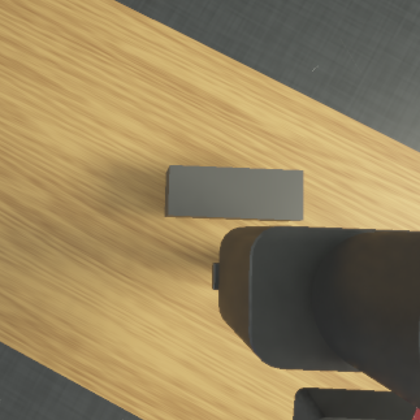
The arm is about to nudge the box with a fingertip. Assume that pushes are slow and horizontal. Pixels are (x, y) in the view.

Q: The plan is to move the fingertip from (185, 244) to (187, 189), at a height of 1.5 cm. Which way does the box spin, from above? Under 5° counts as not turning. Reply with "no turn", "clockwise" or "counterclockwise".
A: clockwise
